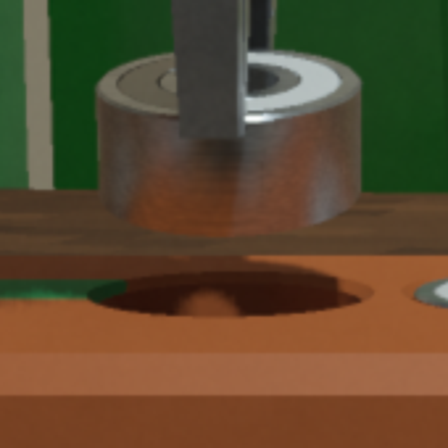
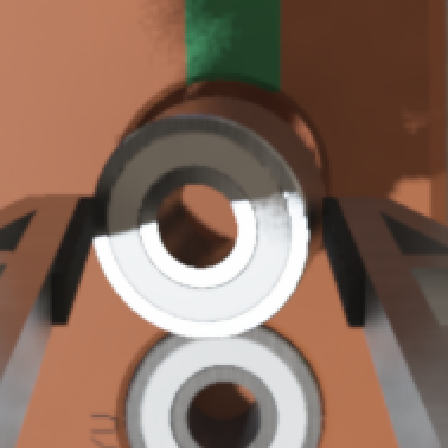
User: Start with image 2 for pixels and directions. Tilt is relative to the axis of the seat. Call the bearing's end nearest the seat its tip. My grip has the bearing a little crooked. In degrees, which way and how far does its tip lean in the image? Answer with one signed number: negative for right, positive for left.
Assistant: -15°

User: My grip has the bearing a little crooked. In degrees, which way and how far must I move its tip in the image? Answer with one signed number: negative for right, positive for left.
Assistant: 15°

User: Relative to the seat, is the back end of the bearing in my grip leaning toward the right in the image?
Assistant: No
